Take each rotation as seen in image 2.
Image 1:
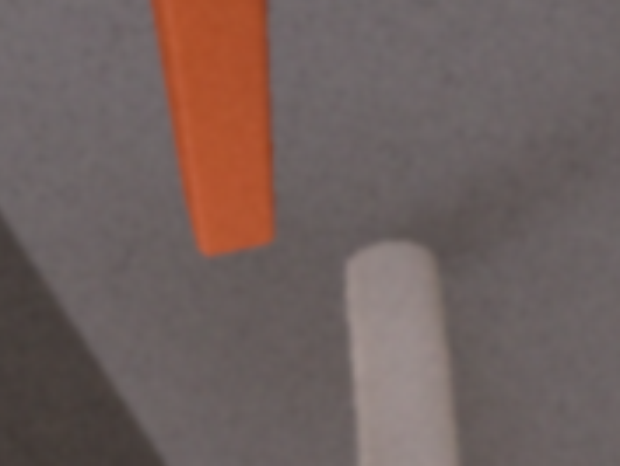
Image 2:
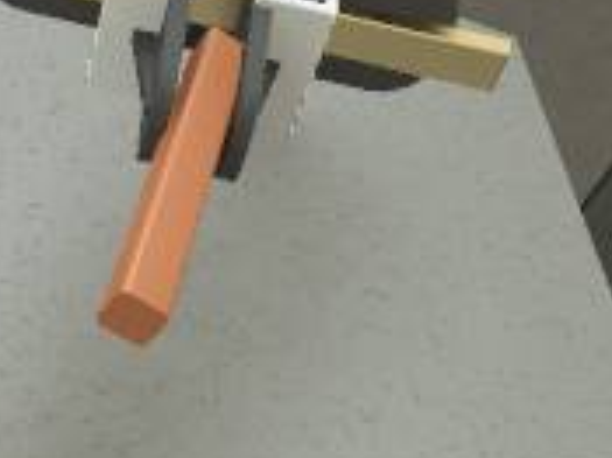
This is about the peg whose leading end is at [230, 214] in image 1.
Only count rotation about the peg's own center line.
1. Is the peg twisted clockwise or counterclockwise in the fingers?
Clockwise
